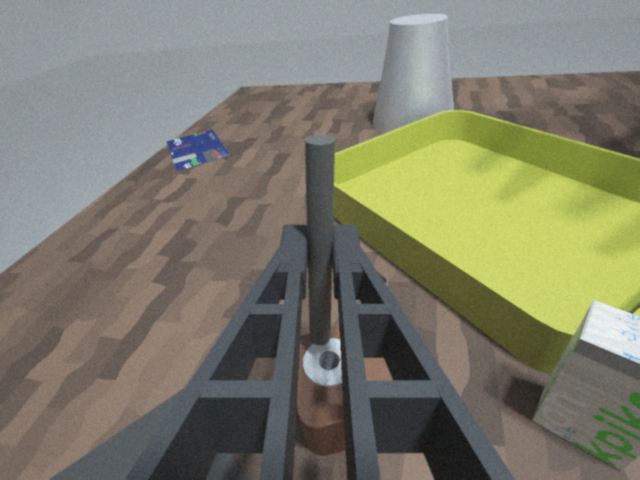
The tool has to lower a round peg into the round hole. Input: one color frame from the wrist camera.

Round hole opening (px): [329, 360]
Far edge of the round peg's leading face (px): [318, 329]
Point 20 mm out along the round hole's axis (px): [324, 328]
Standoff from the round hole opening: 7 mm
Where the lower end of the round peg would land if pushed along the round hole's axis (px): [321, 348]
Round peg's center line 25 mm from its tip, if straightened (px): [312, 293]
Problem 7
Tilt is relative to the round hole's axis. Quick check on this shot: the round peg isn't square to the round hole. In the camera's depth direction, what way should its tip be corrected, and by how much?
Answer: Away from the camera, 5°
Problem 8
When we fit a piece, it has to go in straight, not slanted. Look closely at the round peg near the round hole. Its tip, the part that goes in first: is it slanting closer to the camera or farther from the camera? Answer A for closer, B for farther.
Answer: A
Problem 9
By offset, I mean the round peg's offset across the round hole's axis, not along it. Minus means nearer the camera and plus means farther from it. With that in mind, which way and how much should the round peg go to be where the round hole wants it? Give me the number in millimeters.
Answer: -6 mm
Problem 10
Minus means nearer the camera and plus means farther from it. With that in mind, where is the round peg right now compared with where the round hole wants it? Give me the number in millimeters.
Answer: +6 mm
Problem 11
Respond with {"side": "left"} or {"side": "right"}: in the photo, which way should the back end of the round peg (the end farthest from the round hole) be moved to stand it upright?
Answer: {"side": "left"}
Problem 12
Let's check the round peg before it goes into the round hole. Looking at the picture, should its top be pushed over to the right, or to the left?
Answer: Left
